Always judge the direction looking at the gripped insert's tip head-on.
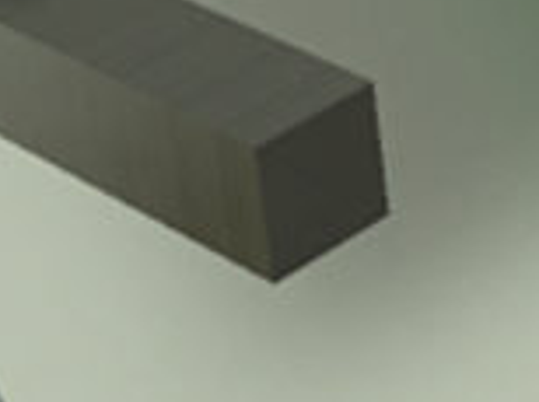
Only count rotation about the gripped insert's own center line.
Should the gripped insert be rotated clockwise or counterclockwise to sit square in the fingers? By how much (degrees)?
Clockwise, 11.9 degrees
